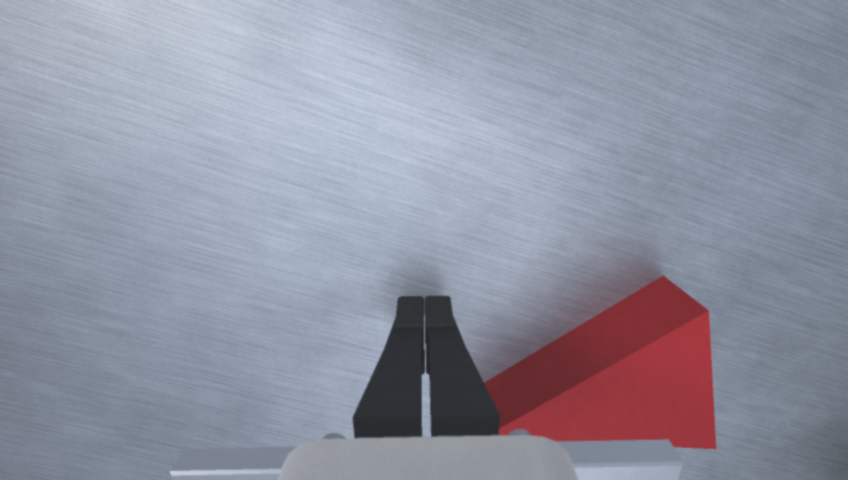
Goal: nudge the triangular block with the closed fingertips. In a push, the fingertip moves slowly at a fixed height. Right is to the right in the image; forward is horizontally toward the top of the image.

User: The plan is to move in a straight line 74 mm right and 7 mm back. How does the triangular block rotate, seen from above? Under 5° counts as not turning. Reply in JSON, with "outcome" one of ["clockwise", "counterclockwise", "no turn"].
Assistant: {"outcome": "clockwise"}

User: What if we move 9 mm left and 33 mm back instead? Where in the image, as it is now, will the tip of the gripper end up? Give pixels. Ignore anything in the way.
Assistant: (399, 397)

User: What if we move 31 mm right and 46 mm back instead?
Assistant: (507, 424)

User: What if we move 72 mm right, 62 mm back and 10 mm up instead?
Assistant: (621, 478)

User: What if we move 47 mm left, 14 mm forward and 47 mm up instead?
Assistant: (206, 381)
